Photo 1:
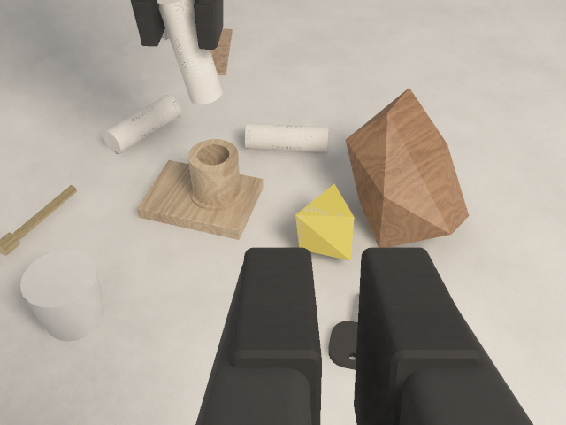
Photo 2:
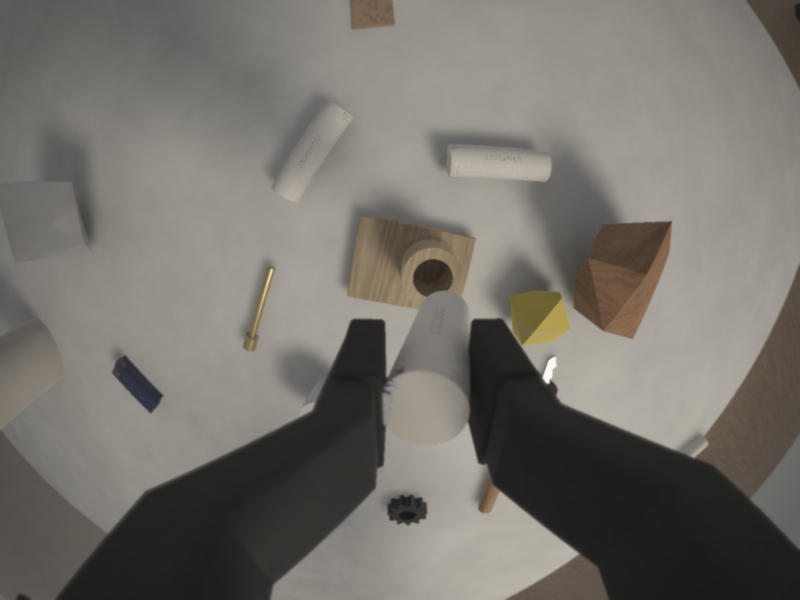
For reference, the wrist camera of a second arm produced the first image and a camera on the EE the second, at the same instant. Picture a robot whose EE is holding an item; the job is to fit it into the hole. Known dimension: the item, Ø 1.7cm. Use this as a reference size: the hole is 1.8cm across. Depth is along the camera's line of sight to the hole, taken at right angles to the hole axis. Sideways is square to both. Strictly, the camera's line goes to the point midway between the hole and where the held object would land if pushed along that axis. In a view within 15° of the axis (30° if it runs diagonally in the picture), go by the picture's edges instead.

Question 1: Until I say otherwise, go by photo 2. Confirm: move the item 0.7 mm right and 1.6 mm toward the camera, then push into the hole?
No. Swing the item's rear end 10° right and 6° away from the camera, pivoting on its tip. Then make that move, and push it straight in.
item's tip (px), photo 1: [206, 95]
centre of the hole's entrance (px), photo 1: [213, 154]
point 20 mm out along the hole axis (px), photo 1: [210, 125]
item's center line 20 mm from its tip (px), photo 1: [195, 60]
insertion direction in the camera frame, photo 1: [0.00, 0.70, 0.71]
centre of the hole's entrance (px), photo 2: [433, 278]
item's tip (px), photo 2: [444, 315]
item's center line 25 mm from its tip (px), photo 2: [437, 347]
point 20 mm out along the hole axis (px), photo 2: [437, 291]
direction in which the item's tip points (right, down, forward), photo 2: [0.20, -0.29, 0.94]
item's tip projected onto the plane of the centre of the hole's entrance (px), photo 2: [432, 282]
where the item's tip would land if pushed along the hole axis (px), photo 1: [212, 156]
